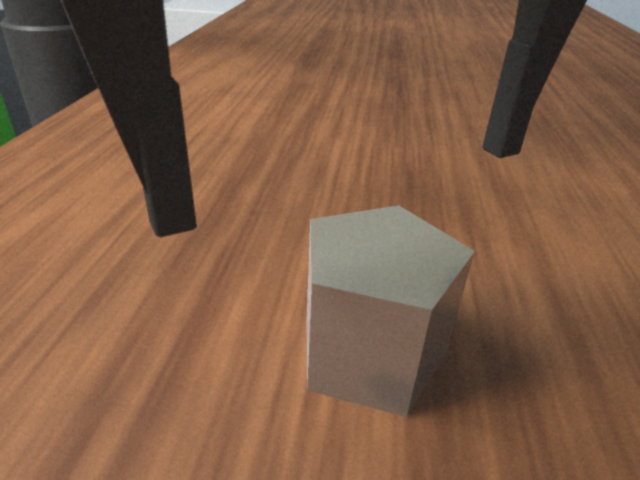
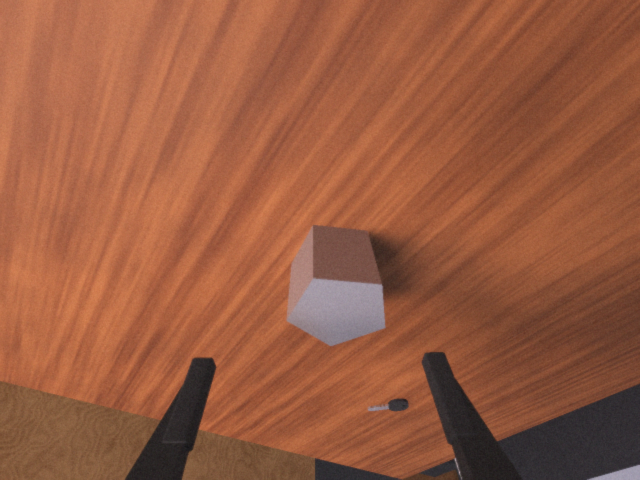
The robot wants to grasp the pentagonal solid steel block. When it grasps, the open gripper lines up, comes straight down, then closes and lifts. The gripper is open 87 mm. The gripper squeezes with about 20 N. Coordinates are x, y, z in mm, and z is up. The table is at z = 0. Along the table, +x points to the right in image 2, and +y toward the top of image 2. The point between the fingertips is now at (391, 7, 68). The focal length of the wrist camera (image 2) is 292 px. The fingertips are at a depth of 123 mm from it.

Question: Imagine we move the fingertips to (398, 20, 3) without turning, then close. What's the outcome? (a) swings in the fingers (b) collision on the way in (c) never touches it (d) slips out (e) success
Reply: e

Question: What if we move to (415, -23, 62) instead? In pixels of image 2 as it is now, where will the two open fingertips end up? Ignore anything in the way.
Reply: (280, 385) and (454, 381)

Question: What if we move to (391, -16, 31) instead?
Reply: (241, 324) and (394, 321)
